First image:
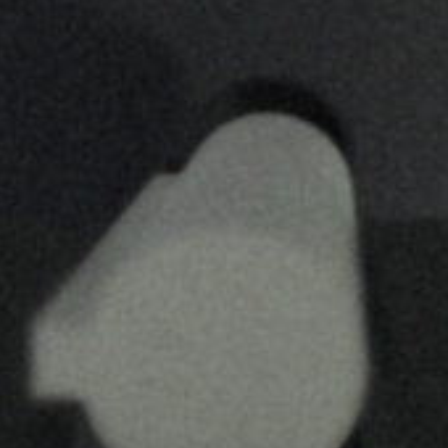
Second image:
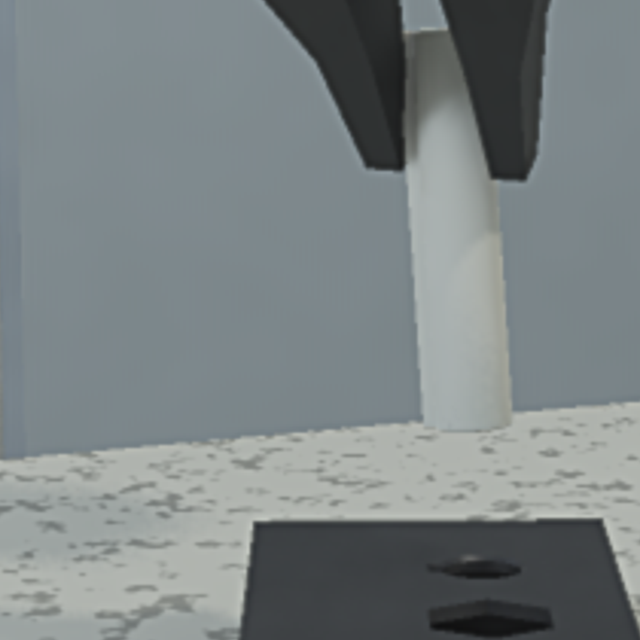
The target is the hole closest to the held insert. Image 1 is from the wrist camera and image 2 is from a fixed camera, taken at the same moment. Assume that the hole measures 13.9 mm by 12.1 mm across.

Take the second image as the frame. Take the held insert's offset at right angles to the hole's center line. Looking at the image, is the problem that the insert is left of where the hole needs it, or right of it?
It's left of it.

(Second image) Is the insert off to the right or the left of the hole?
It's off to the left.

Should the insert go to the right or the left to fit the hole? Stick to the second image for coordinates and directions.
It should go to the right.

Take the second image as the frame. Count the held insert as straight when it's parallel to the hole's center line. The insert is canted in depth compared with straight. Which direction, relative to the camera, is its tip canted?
Toward the camera

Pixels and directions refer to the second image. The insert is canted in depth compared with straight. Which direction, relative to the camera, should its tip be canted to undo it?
Away from the camera

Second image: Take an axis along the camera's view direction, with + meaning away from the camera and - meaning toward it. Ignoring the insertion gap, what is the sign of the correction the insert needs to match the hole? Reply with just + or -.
-

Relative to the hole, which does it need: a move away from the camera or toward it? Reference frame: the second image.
toward

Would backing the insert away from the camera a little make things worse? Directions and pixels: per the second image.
Yes

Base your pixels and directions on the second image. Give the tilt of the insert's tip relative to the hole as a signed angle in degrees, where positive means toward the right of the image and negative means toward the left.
+3.7°

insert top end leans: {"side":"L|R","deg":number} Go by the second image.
{"side":"L","deg":3.7}

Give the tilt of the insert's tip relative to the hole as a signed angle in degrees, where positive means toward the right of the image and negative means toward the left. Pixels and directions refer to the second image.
+3.7°
